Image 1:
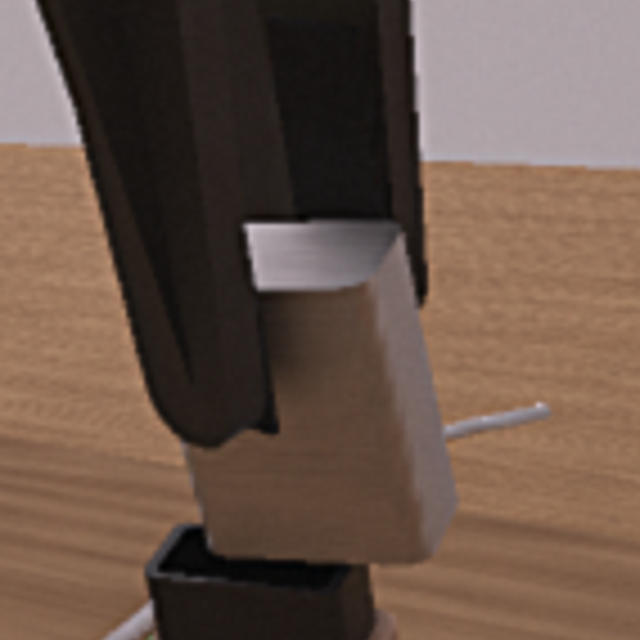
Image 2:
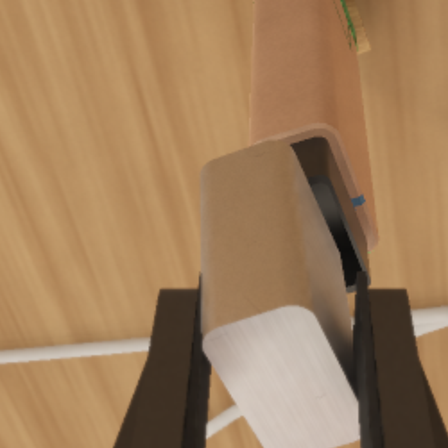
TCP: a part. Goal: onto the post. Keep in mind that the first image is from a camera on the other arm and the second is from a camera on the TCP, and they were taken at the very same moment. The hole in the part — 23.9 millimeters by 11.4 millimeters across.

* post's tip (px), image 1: (253, 557)
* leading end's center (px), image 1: (333, 524)
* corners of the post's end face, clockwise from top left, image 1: (178, 521), (369, 538), (335, 596), (138, 574)
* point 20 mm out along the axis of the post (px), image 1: (223, 400)
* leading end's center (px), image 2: (272, 217)
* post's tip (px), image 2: (317, 241)
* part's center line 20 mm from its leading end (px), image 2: (281, 310)
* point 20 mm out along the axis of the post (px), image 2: (321, 331)
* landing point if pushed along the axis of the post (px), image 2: (272, 208)
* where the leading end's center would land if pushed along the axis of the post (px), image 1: (336, 542)

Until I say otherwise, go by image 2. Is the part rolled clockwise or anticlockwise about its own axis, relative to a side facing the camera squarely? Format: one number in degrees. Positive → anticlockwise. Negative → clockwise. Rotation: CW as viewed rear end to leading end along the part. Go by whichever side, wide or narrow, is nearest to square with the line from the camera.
16.4

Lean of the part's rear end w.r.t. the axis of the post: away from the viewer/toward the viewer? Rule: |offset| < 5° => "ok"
ok

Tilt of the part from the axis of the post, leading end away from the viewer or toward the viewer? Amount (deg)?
1.3° toward

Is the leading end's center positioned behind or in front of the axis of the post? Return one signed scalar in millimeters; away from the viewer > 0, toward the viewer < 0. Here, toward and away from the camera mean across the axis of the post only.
-6.5

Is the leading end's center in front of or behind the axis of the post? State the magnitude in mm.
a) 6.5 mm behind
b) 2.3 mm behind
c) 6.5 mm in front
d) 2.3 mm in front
c

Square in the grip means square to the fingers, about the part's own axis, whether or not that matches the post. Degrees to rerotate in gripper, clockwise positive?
+20.4°

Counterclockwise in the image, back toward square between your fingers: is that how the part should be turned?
No

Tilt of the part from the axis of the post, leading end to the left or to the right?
left
